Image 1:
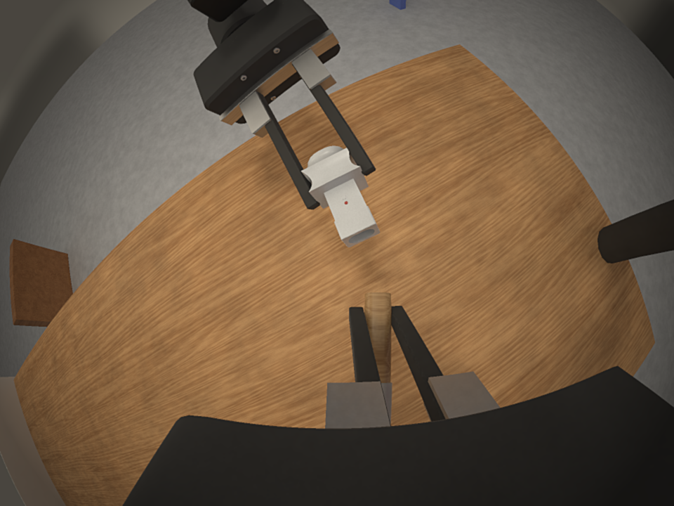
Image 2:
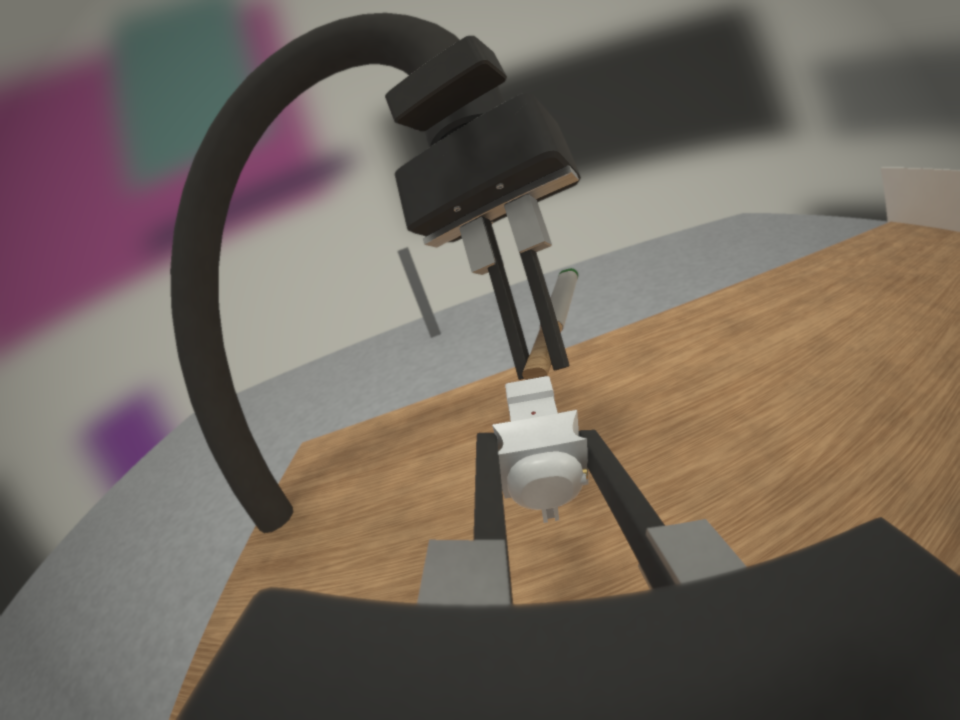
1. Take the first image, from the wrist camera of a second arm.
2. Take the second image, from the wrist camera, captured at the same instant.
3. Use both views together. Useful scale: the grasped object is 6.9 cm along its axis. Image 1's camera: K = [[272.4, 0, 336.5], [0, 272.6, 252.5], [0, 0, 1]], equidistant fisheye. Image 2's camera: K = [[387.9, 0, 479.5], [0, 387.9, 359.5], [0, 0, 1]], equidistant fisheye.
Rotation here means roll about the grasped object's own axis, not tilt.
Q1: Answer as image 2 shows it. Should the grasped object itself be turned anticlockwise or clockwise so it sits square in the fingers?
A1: Clockwise
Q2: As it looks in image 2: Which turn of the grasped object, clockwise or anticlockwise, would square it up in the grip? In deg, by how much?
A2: Clockwise, 11°
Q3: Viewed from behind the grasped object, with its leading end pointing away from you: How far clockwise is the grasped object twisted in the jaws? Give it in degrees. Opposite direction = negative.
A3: -11
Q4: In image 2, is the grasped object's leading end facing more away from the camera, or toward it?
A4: Away
